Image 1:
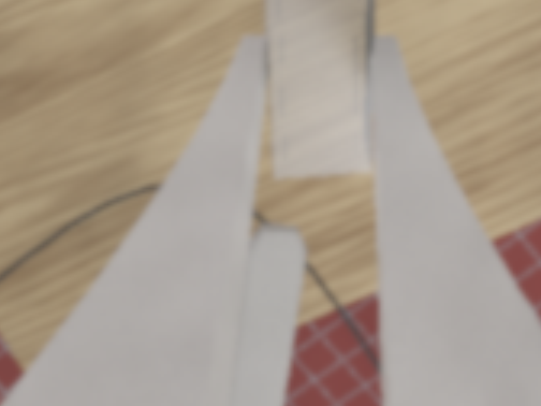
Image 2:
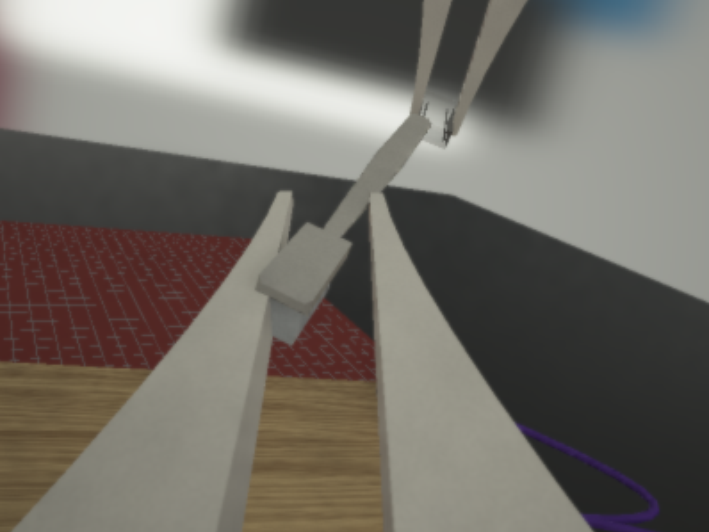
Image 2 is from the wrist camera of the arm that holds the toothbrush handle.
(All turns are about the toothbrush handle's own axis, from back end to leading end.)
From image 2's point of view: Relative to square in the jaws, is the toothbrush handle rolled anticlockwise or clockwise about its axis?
Clockwise
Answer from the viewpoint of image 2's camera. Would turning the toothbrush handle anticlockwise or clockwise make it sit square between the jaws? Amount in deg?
18 deg anticlockwise
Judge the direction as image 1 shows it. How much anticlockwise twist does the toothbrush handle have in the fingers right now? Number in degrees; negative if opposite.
18
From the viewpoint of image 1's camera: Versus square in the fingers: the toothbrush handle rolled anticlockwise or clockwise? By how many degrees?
18 deg anticlockwise
